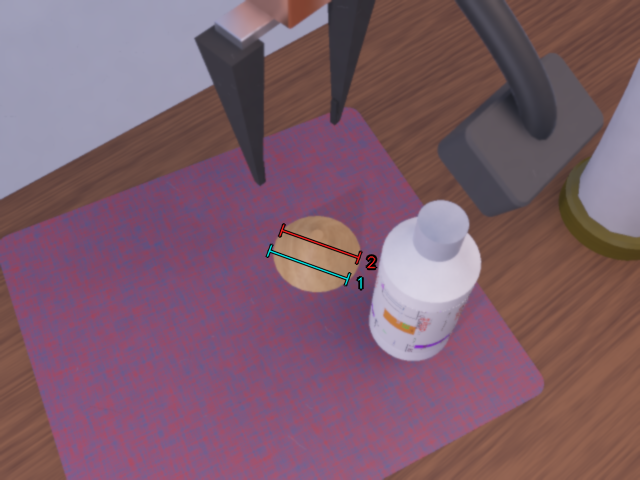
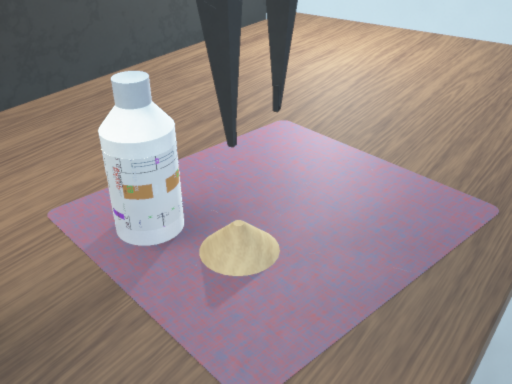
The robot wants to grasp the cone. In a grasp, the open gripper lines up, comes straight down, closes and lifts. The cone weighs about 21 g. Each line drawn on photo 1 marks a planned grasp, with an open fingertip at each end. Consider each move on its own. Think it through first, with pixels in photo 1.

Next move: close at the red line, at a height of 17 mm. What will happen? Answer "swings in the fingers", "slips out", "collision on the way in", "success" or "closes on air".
Open fingertips: (281, 230) and (358, 257)
Way in: clear.
The fingers overlap it by 10 mm from their tips.
They meet a corner or a slope.
That's too steep for friction to hold.
Answer: slips out

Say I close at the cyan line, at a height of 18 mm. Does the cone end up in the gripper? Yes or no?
Open fingertips: (269, 250) and (347, 279)
Way in: clear.
Between the pads: nothing. They close 4 mm short of it.
Answer: No
